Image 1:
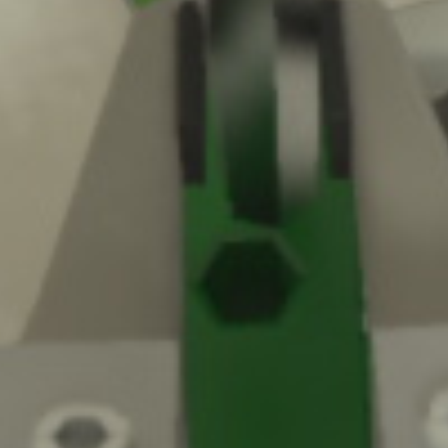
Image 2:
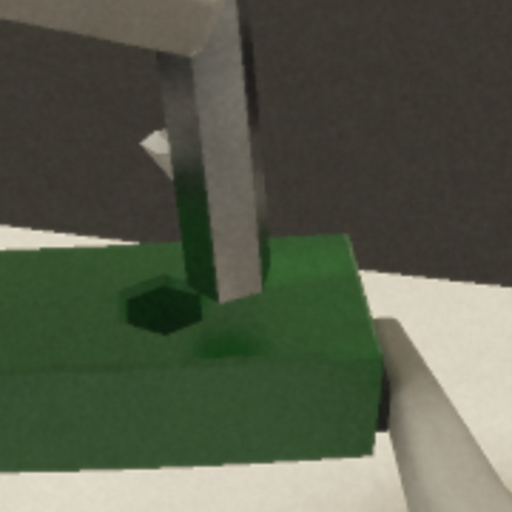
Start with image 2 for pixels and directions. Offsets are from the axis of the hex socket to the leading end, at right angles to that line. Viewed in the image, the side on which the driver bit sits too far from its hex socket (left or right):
Right

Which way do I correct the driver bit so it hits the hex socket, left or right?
left

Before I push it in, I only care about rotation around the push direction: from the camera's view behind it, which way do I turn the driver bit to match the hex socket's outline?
Counterclockwise

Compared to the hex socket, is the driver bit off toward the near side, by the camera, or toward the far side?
Toward the near side, 2 mm.

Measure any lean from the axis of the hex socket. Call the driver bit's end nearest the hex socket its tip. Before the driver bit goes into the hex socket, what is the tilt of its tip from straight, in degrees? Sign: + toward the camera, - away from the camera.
-4°

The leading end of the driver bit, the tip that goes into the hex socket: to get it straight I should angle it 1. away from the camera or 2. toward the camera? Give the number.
2

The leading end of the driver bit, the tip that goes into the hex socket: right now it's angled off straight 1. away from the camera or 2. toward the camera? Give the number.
1

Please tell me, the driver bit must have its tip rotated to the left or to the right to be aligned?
To the left.

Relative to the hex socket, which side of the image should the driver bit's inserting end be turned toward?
Left

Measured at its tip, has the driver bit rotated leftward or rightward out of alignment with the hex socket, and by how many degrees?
Rightward, 4°
